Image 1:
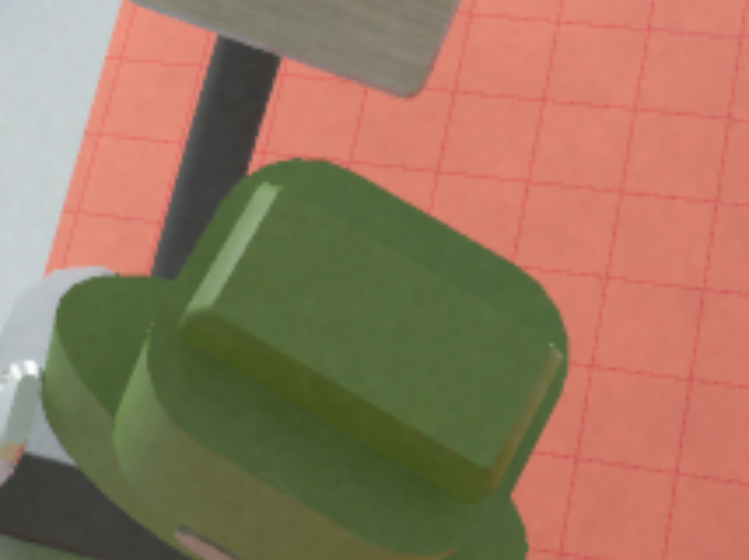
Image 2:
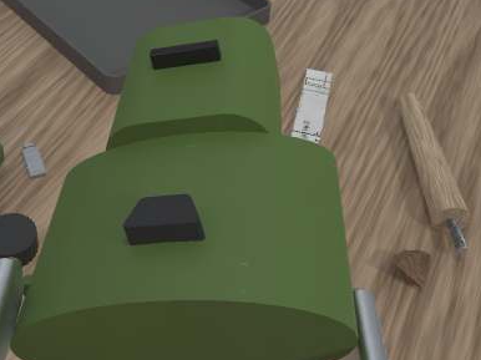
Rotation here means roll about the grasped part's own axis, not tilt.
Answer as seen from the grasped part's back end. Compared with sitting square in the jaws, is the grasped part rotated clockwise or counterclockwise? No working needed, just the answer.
Counterclockwise

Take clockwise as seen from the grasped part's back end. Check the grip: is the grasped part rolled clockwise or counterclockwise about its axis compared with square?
Counterclockwise

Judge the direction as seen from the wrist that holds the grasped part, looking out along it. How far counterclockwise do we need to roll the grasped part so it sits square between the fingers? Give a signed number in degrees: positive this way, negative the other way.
-16

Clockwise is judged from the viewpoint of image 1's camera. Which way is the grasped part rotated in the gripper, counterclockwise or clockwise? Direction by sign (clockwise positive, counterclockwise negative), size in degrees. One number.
16
